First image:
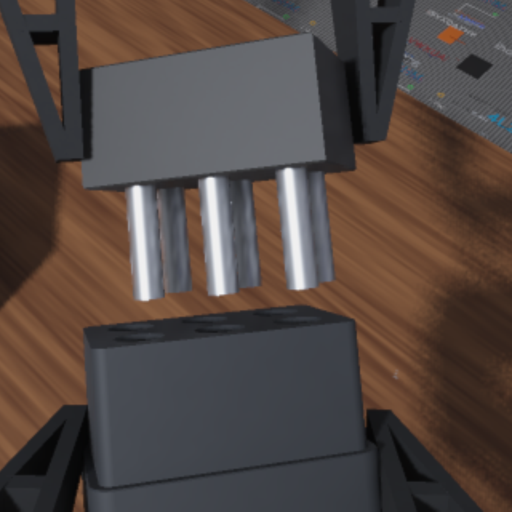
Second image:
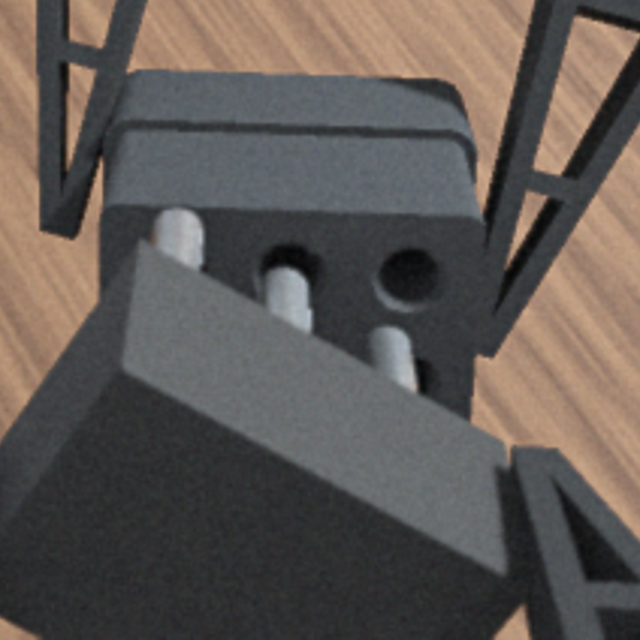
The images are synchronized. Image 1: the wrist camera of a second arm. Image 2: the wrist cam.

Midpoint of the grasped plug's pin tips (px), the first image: (236, 289)
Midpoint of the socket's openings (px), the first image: (211, 324)
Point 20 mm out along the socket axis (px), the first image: (202, 195)
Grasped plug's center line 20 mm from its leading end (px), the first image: (224, 161)
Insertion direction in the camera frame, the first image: [0.08, 0.99, -0.10]
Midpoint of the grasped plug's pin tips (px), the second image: (249, 334)
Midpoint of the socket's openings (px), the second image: (288, 327)
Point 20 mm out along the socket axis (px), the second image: (290, 446)
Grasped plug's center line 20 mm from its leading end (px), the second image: (247, 465)
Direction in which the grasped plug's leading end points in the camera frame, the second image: [0.01, -0.31, 0.95]
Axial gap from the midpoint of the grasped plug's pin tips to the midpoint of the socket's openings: 5 mm
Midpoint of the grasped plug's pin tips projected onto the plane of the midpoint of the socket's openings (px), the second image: (250, 308)
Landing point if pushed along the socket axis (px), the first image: (238, 323)

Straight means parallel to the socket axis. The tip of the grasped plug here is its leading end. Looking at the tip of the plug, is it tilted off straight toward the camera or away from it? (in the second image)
Toward

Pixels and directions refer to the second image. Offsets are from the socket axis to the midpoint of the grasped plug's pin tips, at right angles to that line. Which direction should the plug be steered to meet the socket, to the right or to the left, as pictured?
It should be steered to the right.

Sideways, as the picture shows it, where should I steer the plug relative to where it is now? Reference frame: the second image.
Further right

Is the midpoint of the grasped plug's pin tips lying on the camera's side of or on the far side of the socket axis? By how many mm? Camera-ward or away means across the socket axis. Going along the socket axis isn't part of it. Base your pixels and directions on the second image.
2 mm to the camera's side

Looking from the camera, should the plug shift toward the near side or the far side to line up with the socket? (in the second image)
Far side

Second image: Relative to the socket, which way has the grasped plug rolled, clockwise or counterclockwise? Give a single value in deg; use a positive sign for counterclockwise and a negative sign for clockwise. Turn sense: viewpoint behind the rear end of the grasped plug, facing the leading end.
-31

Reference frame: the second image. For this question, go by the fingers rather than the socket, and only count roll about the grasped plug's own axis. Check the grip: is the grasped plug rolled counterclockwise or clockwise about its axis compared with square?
Clockwise

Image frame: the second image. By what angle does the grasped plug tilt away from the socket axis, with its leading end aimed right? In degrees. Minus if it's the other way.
0
